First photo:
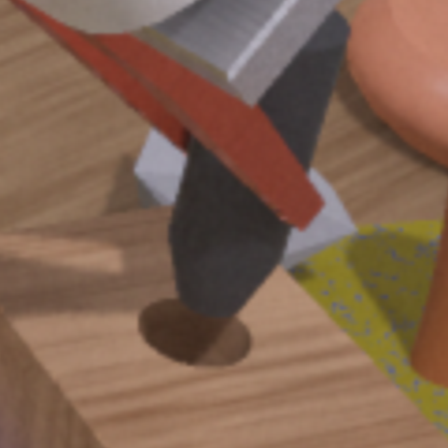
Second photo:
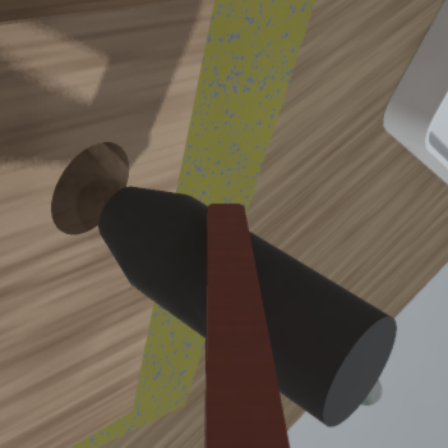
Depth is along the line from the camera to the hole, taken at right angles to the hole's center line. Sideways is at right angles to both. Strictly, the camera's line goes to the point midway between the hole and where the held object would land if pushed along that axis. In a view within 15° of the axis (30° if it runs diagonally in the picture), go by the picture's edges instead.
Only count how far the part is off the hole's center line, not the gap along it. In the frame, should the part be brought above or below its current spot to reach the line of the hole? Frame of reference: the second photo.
Above
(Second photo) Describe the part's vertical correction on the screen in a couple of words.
Move it up
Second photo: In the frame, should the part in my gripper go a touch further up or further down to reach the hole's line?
up
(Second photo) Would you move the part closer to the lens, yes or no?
Yes
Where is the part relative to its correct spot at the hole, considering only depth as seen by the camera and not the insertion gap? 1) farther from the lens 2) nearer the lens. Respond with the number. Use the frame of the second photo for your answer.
1
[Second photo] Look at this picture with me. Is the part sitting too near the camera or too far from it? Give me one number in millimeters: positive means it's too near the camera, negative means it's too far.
-1 mm
